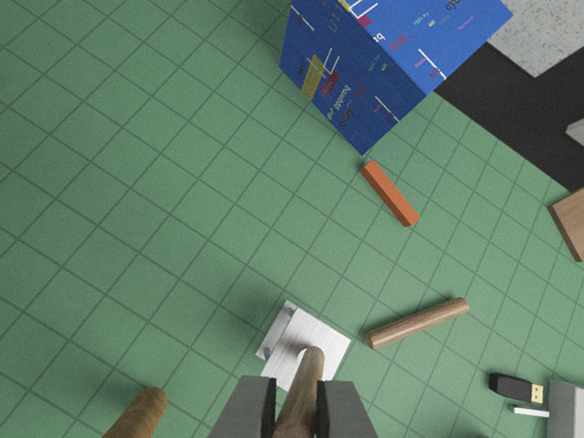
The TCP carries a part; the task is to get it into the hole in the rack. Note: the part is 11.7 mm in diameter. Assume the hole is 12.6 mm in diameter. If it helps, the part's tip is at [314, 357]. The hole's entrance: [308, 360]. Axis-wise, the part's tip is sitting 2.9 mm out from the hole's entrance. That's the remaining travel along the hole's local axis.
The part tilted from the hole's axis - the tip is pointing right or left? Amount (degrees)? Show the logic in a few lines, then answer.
Tip at [314, 357]
50 mm back along its center line: [304, 394]
If it were straight, that would be at [349, 397]
The difference has a component of 42.6 px left
At about 2.59 px/mm, that's 42.6 / 2.59 = 16.4 mm
Its rear end leans asin(16.4 / 50) = 19° that way, so its tip points right
=> 19° right
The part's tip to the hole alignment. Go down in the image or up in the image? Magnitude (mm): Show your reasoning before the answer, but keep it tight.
Tip at [314, 357], hole at [308, 360]
Gap along the axis ≈ 2.9 mm
Pushed straight in, it lands at [312, 355]
Its miss has a component of 4.7 px up in the image
Scale that way ≈ 1.94 px/mm
Offset = 4.7 / 1.94 = 2.4 mm
=> 2.4 mm down
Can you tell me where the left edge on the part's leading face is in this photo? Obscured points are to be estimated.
[304, 356]
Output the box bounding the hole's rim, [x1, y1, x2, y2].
[297, 348, 319, 372]
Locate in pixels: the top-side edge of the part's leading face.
[314, 346]
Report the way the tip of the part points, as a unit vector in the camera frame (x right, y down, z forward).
[0.15, 0.20, 0.97]
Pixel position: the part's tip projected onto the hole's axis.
[309, 362]
